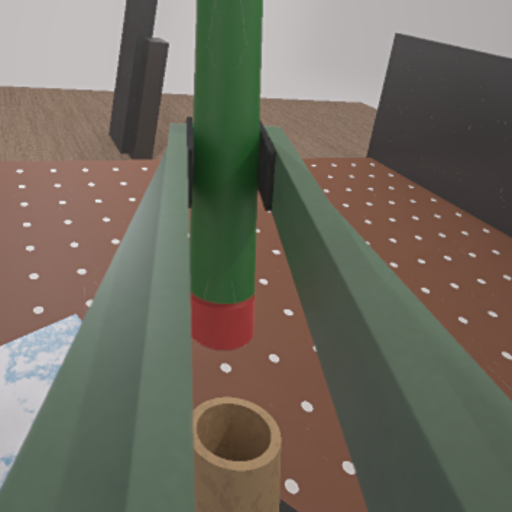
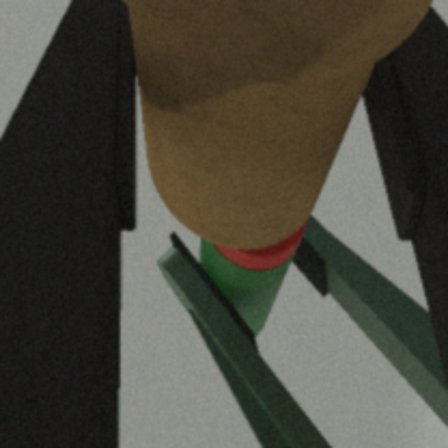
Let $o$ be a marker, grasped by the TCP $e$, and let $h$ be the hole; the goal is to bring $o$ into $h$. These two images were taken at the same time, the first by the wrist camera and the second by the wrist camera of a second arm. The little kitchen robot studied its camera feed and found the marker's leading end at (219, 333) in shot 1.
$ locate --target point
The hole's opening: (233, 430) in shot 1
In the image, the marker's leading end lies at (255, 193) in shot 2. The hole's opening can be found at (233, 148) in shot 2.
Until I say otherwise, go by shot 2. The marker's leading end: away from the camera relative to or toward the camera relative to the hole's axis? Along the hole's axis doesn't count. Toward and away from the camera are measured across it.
Away

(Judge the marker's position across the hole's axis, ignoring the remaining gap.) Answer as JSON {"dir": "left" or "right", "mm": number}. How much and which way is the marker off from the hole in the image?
{"dir": "right", "mm": 3.3}

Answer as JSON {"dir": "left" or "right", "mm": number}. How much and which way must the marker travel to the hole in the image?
{"dir": "left", "mm": 3.3}
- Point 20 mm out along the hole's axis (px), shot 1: (236, 329)
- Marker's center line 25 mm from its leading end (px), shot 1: (223, 206)
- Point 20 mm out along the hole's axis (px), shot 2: (226, 201)
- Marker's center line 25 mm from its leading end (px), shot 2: (245, 242)
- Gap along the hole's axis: 20.0 mm
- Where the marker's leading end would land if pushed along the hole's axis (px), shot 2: (267, 140)
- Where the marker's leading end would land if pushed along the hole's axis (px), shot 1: (217, 436)
